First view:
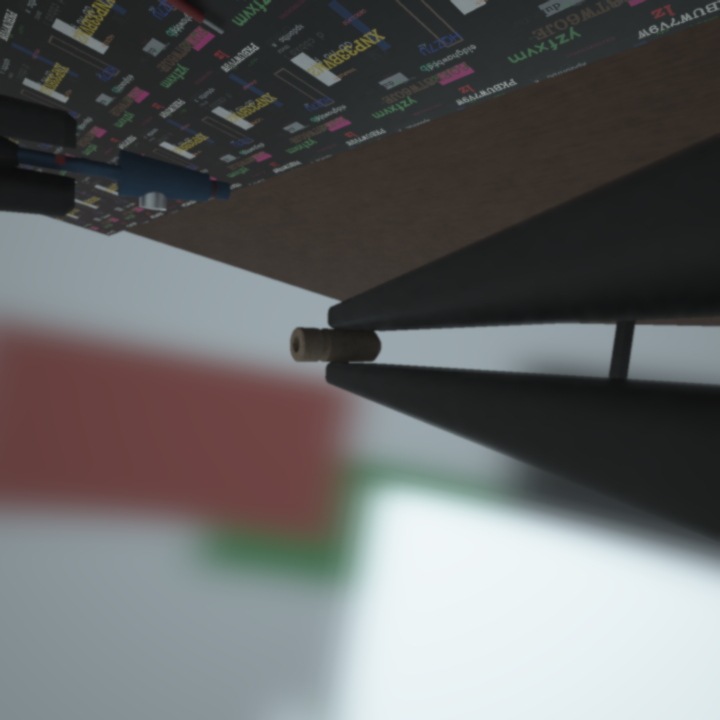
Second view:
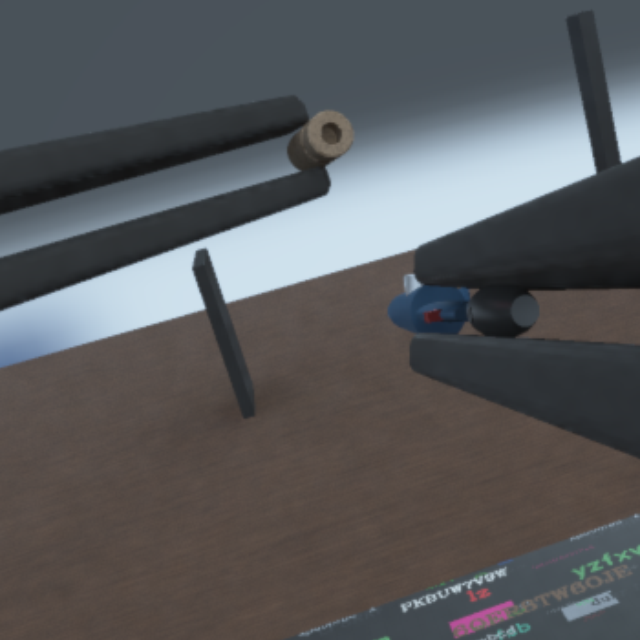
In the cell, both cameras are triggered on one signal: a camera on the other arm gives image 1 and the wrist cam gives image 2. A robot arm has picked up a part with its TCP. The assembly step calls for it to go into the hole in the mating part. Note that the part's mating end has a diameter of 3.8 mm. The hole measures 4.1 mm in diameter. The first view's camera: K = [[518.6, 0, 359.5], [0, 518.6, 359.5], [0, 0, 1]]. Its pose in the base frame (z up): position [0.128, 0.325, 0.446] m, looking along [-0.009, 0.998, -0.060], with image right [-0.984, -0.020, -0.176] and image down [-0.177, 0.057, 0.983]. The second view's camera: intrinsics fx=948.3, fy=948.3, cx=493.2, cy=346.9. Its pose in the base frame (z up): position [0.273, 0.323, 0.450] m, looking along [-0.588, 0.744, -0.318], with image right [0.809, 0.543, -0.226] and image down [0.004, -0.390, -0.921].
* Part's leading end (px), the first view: x=228, y=191
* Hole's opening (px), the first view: x=296, y=344
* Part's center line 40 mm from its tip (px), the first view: x=12, y=154
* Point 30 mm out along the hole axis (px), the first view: x=170, y=341
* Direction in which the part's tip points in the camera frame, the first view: [0.86, 0.01, 0.51]
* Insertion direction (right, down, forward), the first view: [0.86, 0.01, 0.51]
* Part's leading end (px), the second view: x=397, y=311
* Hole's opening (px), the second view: x=331, y=133
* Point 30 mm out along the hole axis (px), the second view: x=373, y=100
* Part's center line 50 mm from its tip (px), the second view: x=511, y=310
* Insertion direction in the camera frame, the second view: [-0.38, -0.04, 0.93]
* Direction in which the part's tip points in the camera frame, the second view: [-0.38, -0.04, 0.93]
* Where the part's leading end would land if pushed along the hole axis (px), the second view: x=369, y=311
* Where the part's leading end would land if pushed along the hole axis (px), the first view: x=305, y=205
